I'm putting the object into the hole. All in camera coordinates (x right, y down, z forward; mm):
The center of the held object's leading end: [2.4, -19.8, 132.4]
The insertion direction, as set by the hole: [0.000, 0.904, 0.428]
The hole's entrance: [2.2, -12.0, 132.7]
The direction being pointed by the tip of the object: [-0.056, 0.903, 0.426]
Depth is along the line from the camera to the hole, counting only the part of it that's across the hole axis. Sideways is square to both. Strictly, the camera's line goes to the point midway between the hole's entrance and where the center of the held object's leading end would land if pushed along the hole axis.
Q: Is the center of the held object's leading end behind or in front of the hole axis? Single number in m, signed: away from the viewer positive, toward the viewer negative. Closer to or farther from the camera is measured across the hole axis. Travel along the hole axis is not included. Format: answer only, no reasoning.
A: +0.003

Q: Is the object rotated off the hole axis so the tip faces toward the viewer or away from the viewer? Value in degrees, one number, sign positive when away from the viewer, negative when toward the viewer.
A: 0

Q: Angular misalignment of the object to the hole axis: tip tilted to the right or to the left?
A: Left
